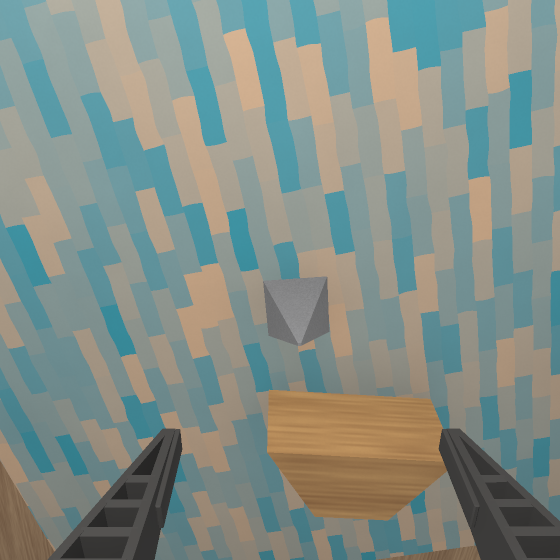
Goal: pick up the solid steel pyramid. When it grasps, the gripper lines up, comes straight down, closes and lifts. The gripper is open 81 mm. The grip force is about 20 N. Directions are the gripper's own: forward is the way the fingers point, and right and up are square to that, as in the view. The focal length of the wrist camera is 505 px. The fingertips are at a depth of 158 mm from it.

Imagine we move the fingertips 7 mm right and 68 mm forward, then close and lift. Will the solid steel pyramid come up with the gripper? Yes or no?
Yes

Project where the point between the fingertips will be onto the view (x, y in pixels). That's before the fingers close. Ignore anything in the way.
[318, 328]

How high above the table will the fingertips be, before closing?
20 mm

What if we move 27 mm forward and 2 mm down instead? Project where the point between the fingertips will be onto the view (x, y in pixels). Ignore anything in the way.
[306, 391]

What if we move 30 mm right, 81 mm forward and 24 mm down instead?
[361, 356]
